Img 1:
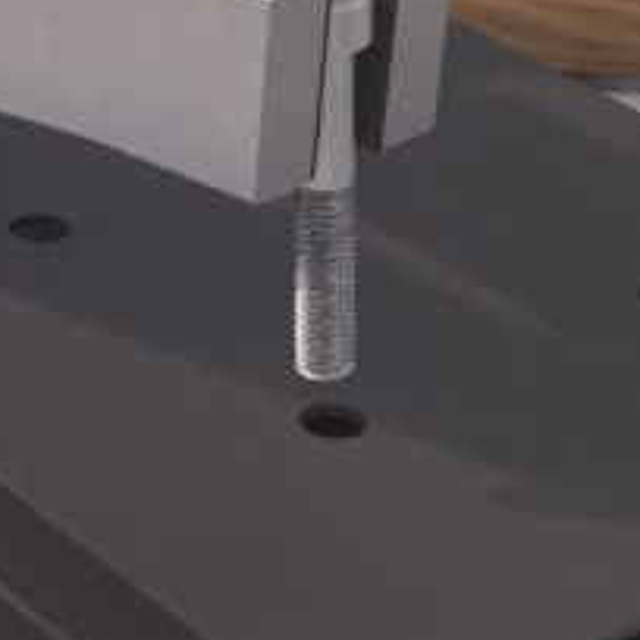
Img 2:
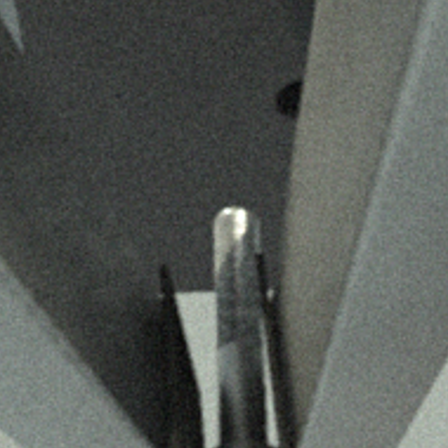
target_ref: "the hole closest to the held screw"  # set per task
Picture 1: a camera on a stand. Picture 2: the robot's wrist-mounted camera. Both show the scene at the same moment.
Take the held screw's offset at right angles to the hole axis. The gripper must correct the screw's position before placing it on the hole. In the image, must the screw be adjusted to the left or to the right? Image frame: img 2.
To the right
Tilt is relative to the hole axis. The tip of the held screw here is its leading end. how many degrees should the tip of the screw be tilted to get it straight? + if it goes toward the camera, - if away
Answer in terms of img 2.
+3.8°
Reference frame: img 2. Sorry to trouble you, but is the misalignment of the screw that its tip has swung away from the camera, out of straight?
Yes
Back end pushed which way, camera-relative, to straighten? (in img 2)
Away from the camera.
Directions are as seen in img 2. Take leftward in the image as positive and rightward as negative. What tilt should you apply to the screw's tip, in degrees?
3.4°
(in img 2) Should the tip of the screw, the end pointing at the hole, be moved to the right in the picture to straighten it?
No
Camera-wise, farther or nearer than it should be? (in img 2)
Farther
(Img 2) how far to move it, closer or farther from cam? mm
closer, 6.3 mm
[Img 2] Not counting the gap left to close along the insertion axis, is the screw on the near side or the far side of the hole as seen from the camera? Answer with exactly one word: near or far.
far
